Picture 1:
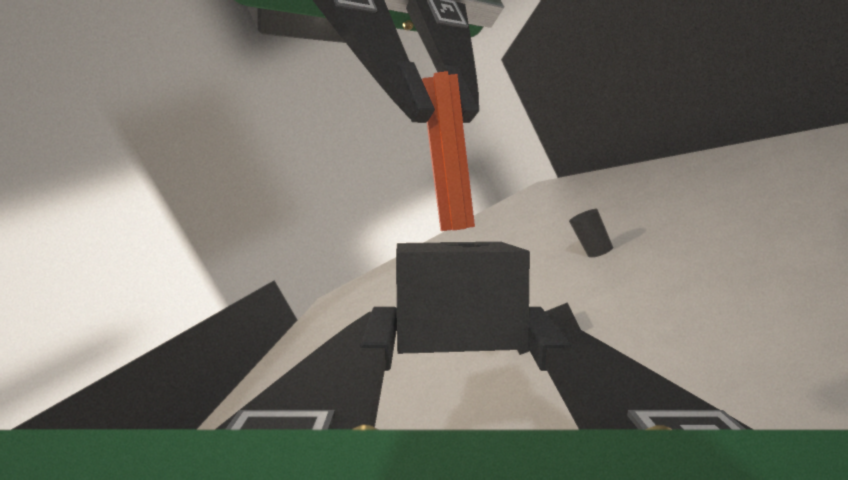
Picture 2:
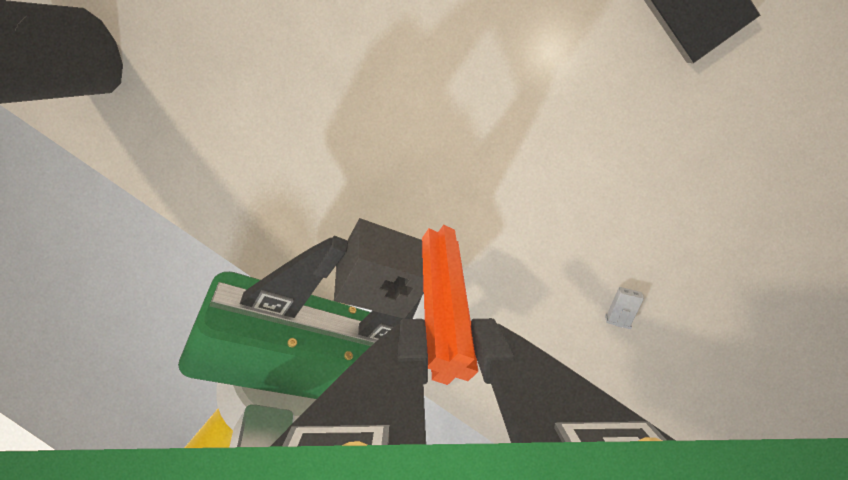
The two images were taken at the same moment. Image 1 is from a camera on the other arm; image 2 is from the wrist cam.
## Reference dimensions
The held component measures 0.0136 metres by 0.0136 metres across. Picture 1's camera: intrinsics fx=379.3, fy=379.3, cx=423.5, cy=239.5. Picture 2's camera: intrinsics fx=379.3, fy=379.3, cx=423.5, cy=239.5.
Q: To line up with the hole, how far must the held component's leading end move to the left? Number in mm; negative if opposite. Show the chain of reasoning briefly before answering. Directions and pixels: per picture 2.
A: Tip at (440, 239), hole at (397, 288)
Gap along the axis ≈ 3.2 mm
Pushed straight in, it lands at (439, 234)
Its miss has a component of 50.0 px to the right
Scale that way ≈ 2.35 px/mm
Offset = 50.0 / 2.35 = 21.3 mm
Final answer: 21.3
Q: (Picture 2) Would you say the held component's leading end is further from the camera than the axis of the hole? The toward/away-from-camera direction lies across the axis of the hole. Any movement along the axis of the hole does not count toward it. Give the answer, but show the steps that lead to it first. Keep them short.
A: Picture 2: tip at (440, 239), hole at (397, 288)
Picture 1: tip at (457, 228), hole at (469, 244)
Let g be the gap along the axis, d the offset away from picture 2's camera, and s the offset to the right in picture 2
s ≈ 21.3 mm
In picture 2 it looks -17.5 mm out along the axis: 0.73 g + 0.68 d - 0.06 s = -17.5
In picture 1 it looks 6.4 mm out along the axis: 1.0 g - 0.07 d + 0.07 s = 6.4
Solving: g = 3.0 mm, d = -27.1 mm
Final answer: no
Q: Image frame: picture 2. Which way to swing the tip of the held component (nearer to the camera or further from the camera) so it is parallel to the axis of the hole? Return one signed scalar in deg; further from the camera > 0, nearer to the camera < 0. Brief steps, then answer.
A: Tip at (440, 239)
50 mm back along its center line: (449, 341)
If it were straight, that would be at (467, 346)
The difference has a component of 6.8 px nearer to the camera
At about 1.97 px/mm, that's 6.8 / 1.97 = 3.5 mm
Its tail end leans asin(3.5 / 50) = 4° that way, so its tip points further from the camera
Final answer: -4
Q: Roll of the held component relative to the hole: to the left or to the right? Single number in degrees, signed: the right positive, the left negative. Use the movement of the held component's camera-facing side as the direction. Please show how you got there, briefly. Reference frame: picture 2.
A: Across its tip, its midline runs from (425, 232) to (454, 245)
Matched to the hole, that would run from (425, 232) to (454, 245)
So it's rolled about 0°
Final answer: 0
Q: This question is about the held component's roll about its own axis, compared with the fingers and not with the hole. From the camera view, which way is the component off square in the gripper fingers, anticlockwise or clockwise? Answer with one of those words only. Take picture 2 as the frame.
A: clockwise
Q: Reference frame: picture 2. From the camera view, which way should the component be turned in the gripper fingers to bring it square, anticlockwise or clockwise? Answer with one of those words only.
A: anticlockwise
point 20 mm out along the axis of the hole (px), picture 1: (469, 180)
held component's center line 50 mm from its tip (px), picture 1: (442, 102)
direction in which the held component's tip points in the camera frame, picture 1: [0.13, 0.99, 0.09]
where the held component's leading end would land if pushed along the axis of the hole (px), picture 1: (457, 236)
